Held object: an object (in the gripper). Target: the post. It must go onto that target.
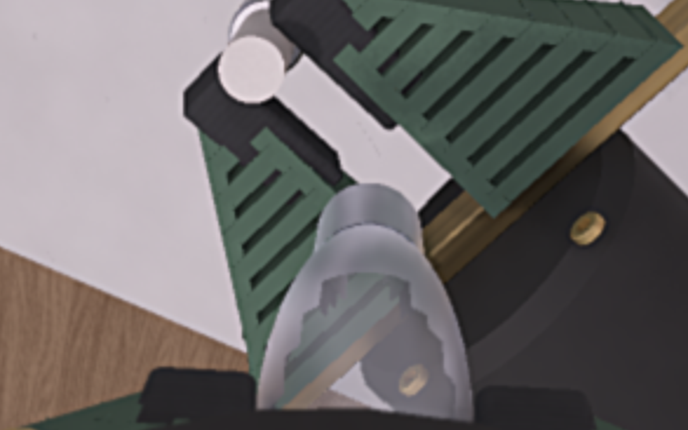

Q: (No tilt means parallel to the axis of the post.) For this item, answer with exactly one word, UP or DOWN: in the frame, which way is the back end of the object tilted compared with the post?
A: UP
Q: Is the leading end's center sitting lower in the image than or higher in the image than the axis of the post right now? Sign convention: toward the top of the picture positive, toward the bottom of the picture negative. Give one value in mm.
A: -21.6
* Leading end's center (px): [369, 232]
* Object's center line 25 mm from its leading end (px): [367, 284]
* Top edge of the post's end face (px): [251, 36]
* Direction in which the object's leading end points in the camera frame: [0.08, -0.32, 0.94]
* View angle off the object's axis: 14 deg
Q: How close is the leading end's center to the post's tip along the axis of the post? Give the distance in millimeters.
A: Can't tell exactly when looking along the axis: probably 0 to 10 mm. A look from the side would settle it.
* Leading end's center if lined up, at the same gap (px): [248, 76]
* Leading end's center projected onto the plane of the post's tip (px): [369, 223]
